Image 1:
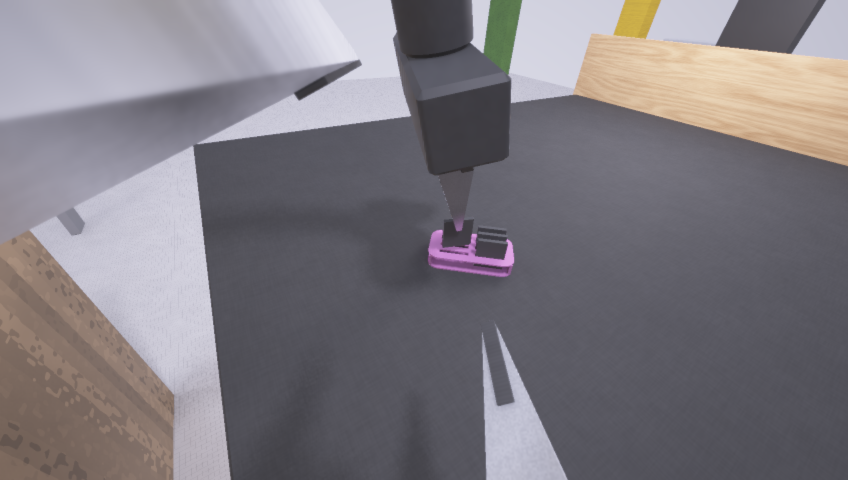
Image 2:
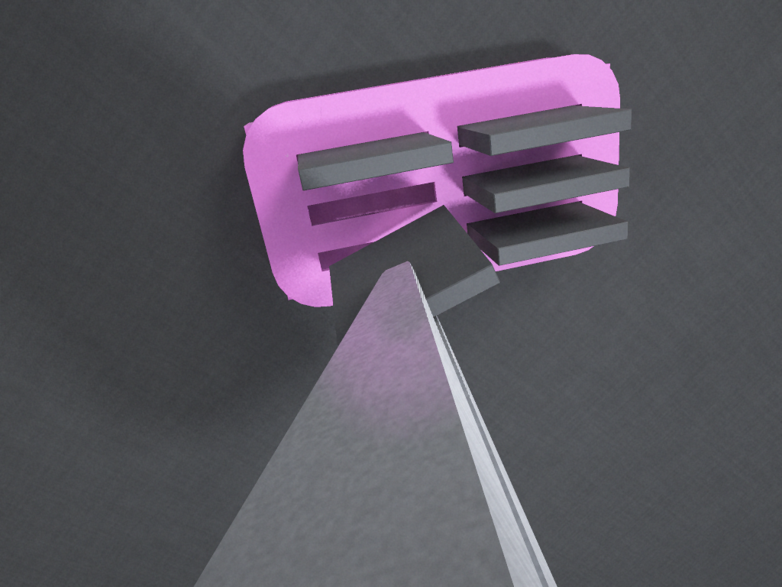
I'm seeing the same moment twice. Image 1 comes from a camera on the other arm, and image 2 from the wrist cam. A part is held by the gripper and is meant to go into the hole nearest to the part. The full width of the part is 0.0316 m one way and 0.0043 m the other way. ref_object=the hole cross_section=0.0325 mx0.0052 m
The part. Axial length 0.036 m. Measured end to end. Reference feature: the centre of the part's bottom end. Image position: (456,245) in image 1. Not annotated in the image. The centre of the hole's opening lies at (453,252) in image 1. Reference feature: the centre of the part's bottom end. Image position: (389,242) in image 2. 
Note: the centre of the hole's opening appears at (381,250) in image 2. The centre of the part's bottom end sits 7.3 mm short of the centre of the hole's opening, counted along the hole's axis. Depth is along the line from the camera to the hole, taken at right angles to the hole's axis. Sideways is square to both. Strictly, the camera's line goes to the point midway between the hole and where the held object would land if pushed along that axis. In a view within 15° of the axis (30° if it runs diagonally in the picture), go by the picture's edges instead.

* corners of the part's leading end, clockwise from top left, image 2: (329,265), (443,204), (450,219), (337,279)
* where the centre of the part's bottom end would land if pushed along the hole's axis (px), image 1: (455,250)
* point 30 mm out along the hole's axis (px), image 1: (456,230)
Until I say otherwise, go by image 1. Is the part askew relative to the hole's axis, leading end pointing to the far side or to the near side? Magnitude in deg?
far side, 5°
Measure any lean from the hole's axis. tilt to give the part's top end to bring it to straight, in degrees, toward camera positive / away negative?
-5°
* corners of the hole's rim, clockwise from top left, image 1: (439,248), (468,252), (468,255), (439,251)
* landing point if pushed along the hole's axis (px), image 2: (385,234)
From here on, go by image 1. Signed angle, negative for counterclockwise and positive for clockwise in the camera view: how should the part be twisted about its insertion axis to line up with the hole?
19°
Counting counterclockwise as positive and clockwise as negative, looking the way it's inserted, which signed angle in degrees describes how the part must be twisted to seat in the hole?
-19°
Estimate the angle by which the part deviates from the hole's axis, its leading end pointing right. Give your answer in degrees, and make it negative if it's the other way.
2
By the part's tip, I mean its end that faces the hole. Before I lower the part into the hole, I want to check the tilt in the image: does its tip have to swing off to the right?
No
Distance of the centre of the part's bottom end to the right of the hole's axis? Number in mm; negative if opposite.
1.6
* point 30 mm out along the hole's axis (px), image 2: (402,291)
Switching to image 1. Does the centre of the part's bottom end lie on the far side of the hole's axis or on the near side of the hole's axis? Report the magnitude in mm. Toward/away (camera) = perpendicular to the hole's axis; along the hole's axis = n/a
far side, 3.8 mm
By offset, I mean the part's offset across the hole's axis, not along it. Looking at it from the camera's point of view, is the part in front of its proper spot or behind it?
behind
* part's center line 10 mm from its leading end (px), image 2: (396,258)
